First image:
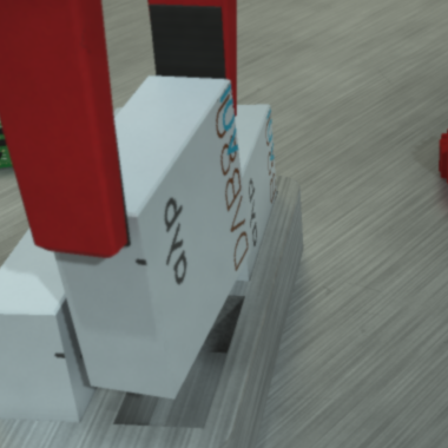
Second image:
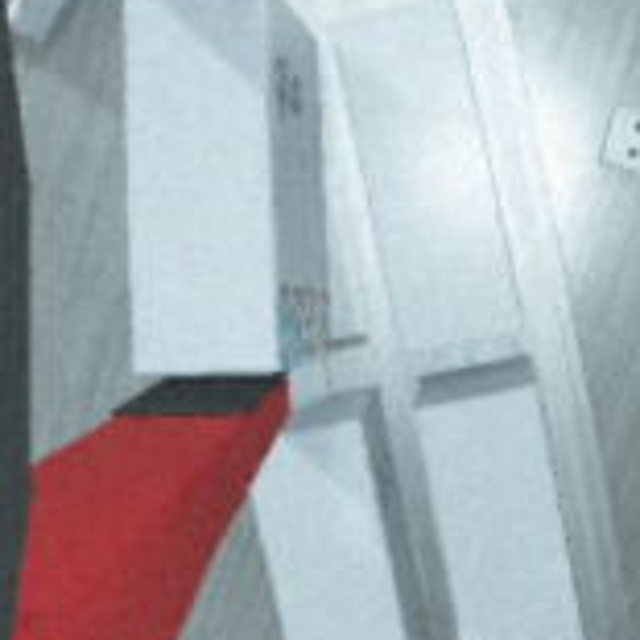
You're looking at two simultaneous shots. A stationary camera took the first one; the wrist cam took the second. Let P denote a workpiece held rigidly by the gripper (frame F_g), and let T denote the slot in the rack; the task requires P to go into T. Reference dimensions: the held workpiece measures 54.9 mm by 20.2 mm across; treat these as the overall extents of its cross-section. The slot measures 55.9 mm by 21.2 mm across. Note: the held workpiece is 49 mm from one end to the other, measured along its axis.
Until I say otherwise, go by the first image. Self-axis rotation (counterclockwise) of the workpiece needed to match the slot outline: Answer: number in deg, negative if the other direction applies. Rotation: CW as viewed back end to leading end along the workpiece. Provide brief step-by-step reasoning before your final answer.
Across its leading end, its midline runs from x=140, y=311 to x=214, y=320
Matched to the slot, that would run from x=138, y=314 to x=215, y=316
So it's rolled about 9° clockwise
Answer: +9
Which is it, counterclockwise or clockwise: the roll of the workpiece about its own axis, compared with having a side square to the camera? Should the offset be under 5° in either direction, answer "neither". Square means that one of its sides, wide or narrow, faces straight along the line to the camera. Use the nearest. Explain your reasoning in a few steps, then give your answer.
Across its leading end, its midline runs from x=140, y=311 to x=214, y=320
Square to the camera, that would run from x=137, y=323 to x=215, y=308
So it's rolled about 28° clockwise
Answer: clockwise
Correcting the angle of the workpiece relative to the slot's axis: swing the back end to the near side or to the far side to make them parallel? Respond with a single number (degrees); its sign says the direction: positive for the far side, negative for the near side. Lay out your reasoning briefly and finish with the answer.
Leading end at x=176, y=315
30 mm back along its center line: x=156, y=211
If it were straight, that would be at x=160, y=203
The difference has a component of 6.7 px to the near side
At about 1.98 px/mm, that's 6.7 / 1.98 = 3.4 mm
Its back end leans asin(3.4 / 30) = 7° that way, so its leading end points to the far side
Answer: +7
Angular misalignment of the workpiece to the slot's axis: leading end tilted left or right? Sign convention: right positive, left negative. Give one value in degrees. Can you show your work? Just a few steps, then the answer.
Leading end at x=176, y=315
30 mm back along its center line: x=156, y=211
If it were straight, that would be at x=160, y=203
The difference has a component of 4.8 px left
At about 4.51 px/mm, that's 4.8 / 4.51 = 1.1 mm
Its back end leans asin(1.1 / 30) = 2° that way, so its leading end points right
Answer: +2
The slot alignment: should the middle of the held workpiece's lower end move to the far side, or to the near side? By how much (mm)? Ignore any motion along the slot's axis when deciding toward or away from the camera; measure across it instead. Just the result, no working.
far side, 1.3 mm
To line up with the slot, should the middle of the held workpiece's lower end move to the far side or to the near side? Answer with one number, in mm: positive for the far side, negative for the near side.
+1.3
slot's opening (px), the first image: x=184, y=354
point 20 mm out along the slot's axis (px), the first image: x=175, y=285
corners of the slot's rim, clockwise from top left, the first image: x=169, y=294, x=245, y=295, x=203, y=428, x=112, y=424
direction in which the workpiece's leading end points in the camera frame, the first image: [0.11, 0.76, 0.64]
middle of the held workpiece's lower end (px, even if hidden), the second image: x=268, y=201
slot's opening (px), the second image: x=280, y=207
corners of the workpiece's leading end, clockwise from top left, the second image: x=210, y=54, x=315, y=46, x=329, y=354, x=220, y=358
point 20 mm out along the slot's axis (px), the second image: x=260, y=211
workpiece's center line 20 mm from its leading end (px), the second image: x=243, y=190
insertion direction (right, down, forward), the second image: [0.13, -0.03, 0.99]
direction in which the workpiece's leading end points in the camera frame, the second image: [0.15, 0.08, 0.99]
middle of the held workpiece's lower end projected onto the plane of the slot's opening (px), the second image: x=279, y=199
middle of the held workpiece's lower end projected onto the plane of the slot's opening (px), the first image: x=182, y=357
